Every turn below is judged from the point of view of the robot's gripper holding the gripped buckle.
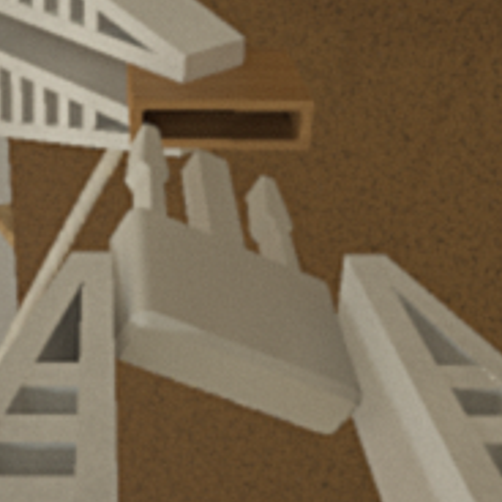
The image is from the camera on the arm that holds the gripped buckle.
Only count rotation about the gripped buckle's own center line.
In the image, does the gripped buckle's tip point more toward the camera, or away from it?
Away
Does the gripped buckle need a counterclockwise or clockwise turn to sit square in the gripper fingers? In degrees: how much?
Counterclockwise, 26°
